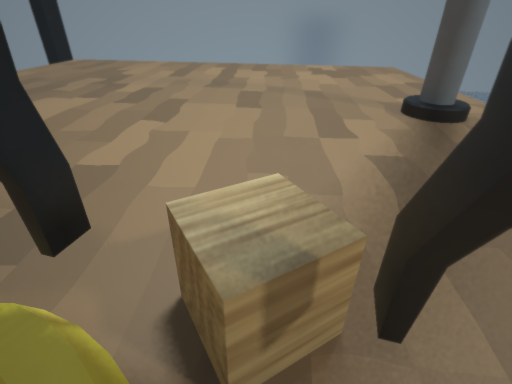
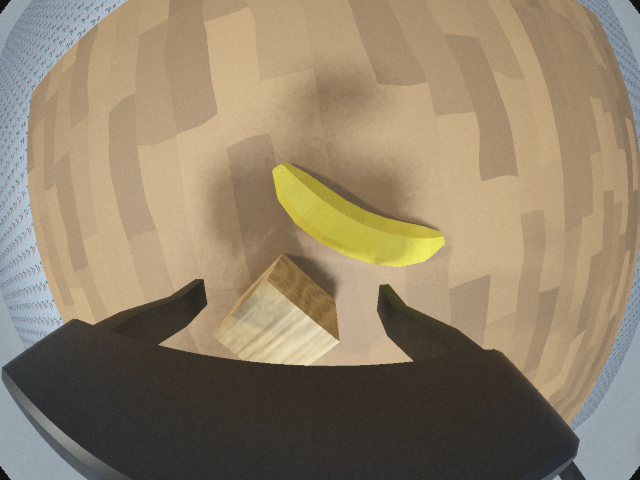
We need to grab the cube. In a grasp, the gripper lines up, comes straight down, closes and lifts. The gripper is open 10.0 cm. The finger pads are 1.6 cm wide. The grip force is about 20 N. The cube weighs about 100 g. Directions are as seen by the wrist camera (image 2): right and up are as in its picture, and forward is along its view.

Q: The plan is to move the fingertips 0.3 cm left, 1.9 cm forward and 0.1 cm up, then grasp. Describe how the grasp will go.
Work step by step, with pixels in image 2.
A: Open fingertips: (214, 284) and (367, 288)
Their height above the table: 3.3 cm
Way in: clear.
The fingers overlap it by 2.2 cm from their tips.
They meet a corner or a slope.
That's too steep for friction to hold.
Answer: It slips out as the fingers close.

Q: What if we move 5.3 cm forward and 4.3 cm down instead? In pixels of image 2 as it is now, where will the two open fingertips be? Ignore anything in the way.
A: (238, 329) and (360, 334)

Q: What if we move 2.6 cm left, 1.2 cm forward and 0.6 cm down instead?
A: (180, 294) and (329, 303)

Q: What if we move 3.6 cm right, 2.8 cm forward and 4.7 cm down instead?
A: (275, 349) and (413, 347)
